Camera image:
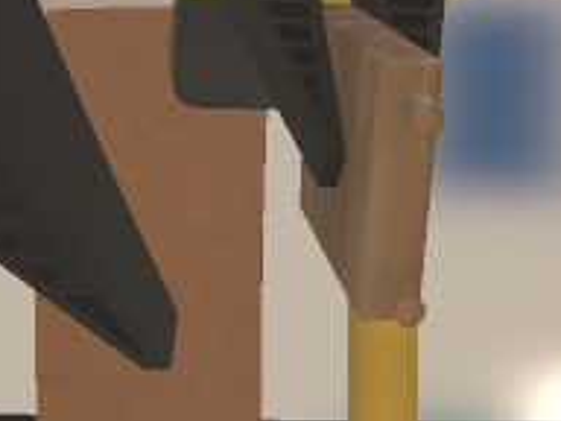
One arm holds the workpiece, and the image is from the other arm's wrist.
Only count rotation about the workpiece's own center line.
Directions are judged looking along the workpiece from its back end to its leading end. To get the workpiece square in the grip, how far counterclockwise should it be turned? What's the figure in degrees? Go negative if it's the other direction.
4
